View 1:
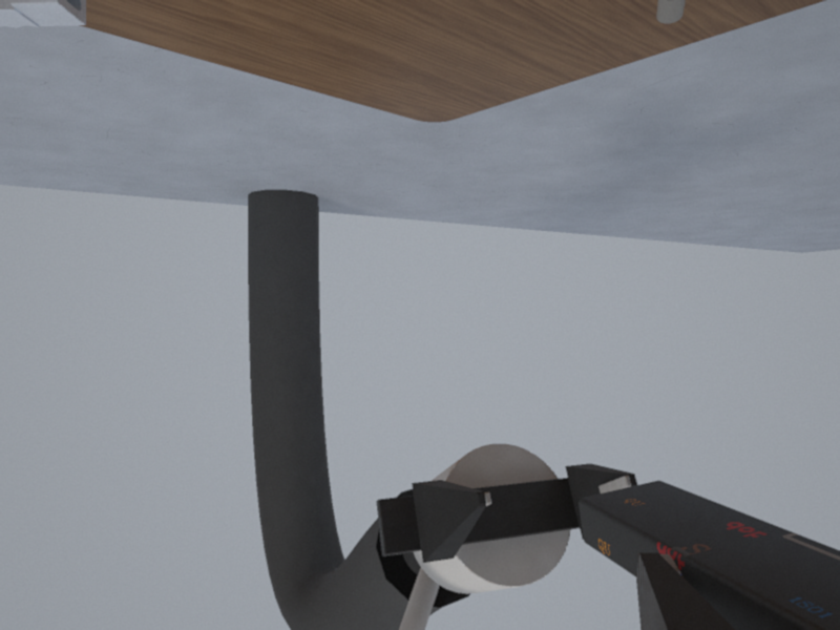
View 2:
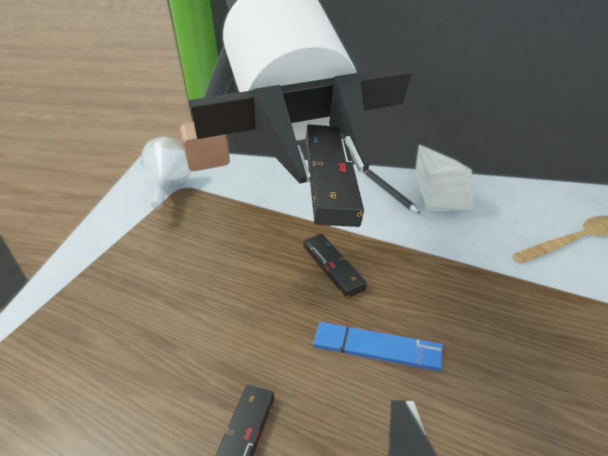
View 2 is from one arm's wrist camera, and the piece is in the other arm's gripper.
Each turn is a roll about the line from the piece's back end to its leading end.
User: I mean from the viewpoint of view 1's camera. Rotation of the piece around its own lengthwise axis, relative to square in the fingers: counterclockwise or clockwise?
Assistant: counterclockwise

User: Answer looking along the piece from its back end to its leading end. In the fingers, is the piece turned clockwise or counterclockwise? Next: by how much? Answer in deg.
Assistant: 8° counterclockwise

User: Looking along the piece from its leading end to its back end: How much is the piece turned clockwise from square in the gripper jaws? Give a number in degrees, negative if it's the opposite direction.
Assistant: +8
